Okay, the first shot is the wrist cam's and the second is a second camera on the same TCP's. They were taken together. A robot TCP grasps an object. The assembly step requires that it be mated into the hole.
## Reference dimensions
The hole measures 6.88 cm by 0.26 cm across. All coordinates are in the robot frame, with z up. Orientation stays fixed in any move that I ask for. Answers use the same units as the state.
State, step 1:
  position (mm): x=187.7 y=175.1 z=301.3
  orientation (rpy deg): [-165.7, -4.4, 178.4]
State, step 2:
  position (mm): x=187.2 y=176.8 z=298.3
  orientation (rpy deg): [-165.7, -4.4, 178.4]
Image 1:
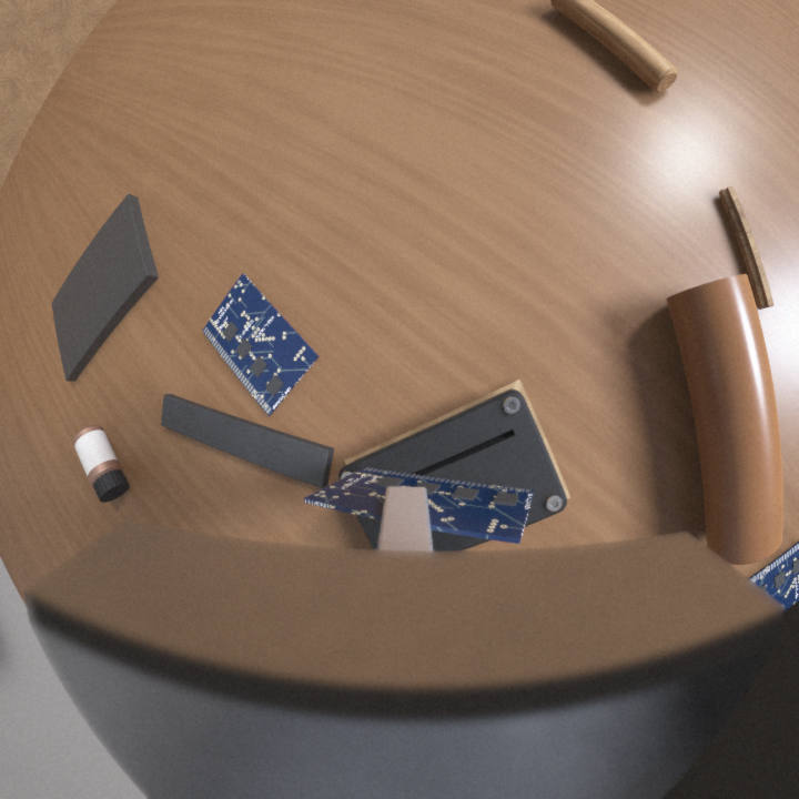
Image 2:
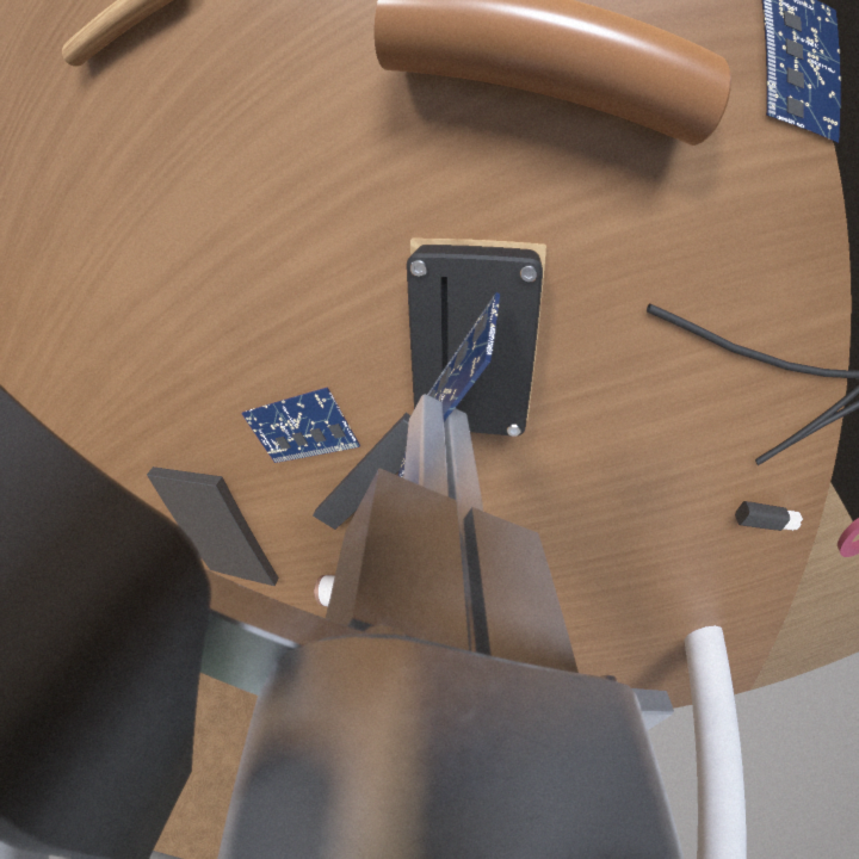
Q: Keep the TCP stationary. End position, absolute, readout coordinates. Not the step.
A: x=187.2 y=176.8 z=298.3

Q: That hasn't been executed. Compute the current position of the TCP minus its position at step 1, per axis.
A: x=-0.5 y=1.7 z=-3.0
